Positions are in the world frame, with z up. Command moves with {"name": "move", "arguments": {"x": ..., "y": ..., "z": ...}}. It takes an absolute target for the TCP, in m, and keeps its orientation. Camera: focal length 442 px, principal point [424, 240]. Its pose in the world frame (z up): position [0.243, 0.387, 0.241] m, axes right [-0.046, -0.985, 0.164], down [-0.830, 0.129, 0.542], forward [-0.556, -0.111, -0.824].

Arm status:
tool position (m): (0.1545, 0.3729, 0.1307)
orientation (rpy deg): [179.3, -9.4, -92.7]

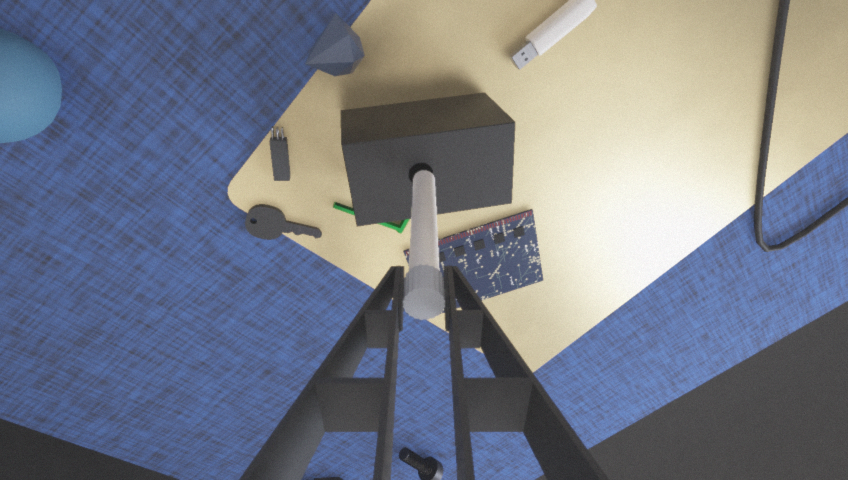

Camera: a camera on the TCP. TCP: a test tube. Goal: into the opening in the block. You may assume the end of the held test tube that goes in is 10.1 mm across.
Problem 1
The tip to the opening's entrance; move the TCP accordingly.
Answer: {"name": "move", "arguments": {"x": 0.1544, "y": 0.3736, "z": 0.1245}}
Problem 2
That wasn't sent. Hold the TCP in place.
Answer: {"name": "move", "arguments": {"x": 0.1545, "y": 0.3729, "z": 0.1307}}
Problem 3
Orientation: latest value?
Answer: [179.3, -9.4, -92.7]
